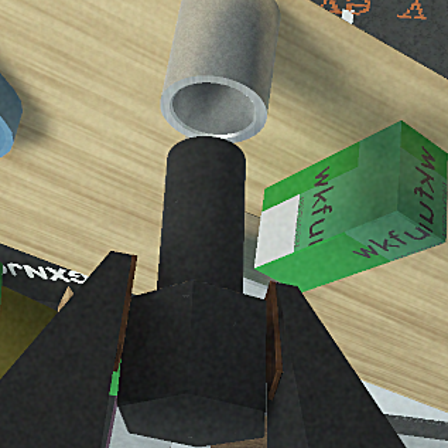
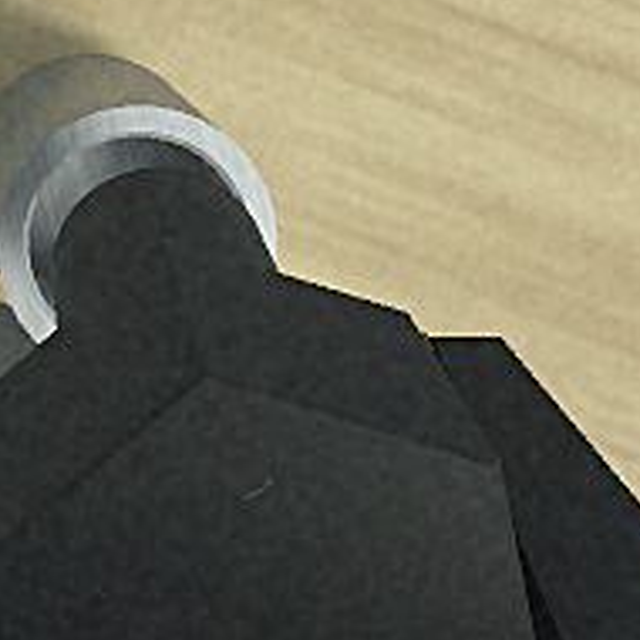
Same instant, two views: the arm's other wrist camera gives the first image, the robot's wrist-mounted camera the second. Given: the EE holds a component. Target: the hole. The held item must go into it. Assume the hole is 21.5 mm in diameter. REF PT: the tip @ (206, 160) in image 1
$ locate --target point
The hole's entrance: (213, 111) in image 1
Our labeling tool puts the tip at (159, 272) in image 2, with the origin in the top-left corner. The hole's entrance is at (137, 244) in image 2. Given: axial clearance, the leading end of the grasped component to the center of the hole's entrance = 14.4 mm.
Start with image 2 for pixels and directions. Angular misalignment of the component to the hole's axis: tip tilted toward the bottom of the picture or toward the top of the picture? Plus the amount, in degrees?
Up, 3°

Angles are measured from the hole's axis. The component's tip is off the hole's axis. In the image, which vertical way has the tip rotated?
Up

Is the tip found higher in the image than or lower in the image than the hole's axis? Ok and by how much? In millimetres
Higher, 1.1 mm

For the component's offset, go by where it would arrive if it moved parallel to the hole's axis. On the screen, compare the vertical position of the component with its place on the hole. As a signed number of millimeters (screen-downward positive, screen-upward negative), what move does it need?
+1.1 mm

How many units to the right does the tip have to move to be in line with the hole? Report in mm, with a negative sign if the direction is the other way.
0.5

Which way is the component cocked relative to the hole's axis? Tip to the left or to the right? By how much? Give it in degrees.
Right, 5°

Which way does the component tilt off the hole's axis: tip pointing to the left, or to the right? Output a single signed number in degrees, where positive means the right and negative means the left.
5
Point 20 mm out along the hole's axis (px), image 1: (201, 176)
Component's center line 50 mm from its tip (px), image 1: (196, 343)
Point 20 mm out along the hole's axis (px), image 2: (176, 300)
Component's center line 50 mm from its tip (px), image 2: (226, 511)
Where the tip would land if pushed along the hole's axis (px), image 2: (132, 233)
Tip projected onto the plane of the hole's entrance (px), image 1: (214, 114)
